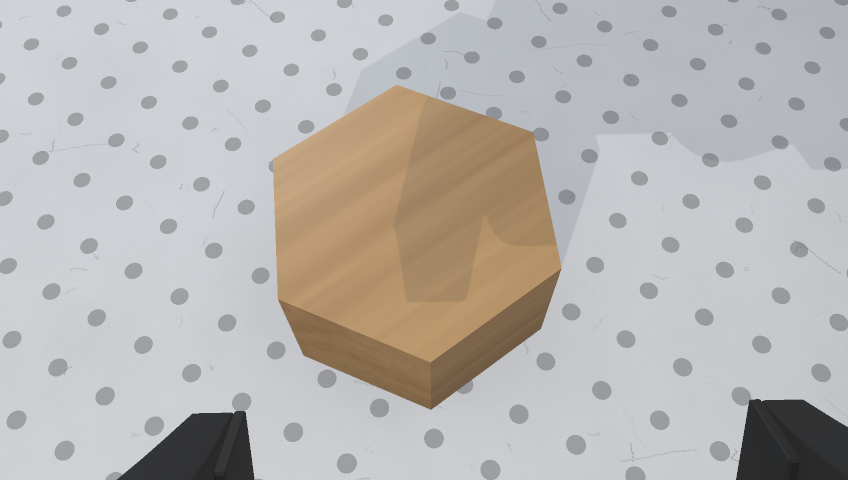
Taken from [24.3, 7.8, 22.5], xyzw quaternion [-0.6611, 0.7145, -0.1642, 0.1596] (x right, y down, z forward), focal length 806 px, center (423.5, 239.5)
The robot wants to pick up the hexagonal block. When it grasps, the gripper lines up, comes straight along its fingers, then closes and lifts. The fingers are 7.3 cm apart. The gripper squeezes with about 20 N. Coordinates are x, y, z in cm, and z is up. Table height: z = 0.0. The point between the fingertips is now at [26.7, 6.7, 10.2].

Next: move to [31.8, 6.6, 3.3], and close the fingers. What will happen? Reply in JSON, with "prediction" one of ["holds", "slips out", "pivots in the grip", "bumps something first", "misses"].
{"prediction": "bumps something first"}

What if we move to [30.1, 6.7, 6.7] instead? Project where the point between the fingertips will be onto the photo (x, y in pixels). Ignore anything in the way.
[466, 326]

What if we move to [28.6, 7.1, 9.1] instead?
[455, 357]

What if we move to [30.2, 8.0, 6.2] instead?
[405, 335]

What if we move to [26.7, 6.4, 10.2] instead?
[517, 451]

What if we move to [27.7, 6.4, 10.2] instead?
[508, 387]

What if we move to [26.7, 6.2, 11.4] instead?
[541, 431]
